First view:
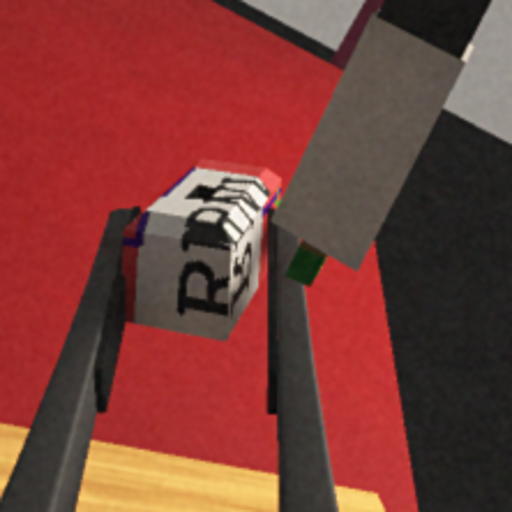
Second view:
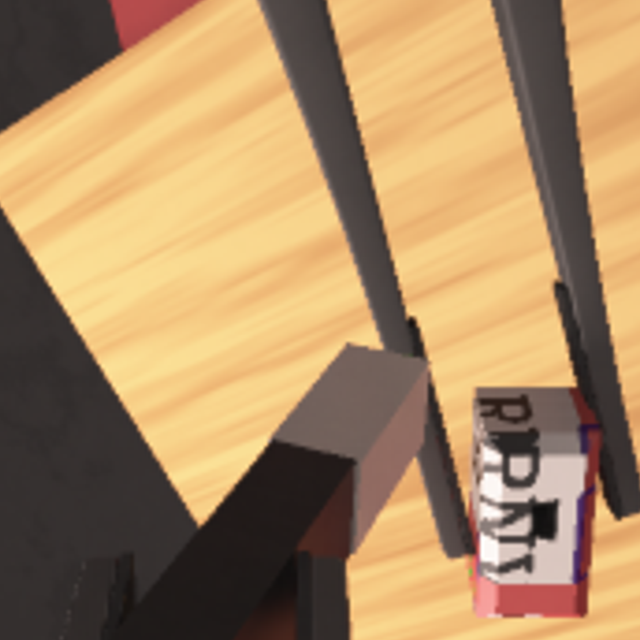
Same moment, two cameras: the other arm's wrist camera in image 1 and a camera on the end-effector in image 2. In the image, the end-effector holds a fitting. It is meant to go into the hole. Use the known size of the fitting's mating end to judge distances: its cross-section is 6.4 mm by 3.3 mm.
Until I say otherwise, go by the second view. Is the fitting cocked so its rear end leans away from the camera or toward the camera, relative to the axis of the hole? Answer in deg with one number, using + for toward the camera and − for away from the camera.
5.2
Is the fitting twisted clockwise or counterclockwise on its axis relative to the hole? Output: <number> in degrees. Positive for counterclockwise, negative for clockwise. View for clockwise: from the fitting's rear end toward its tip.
-3.2
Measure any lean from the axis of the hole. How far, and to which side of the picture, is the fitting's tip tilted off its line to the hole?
20.5° to the right
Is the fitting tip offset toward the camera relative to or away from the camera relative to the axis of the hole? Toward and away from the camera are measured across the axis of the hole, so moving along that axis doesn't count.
toward
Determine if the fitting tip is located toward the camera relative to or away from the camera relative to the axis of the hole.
toward
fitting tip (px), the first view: [302, 273]
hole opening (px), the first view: [202, 192]
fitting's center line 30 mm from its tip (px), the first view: [412, 56]
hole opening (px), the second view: [544, 520]
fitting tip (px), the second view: [400, 371]
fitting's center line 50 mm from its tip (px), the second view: [253, 579]
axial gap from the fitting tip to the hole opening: 1 mm
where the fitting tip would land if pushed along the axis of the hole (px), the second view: [400, 367]
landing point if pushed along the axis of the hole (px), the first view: [302, 280]
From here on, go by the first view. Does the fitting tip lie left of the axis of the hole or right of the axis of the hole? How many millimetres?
right, 14 mm
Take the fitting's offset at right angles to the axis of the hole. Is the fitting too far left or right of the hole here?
right
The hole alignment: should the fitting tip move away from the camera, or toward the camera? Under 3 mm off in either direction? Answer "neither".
away
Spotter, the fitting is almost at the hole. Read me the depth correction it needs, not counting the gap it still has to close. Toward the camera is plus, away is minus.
-28 mm
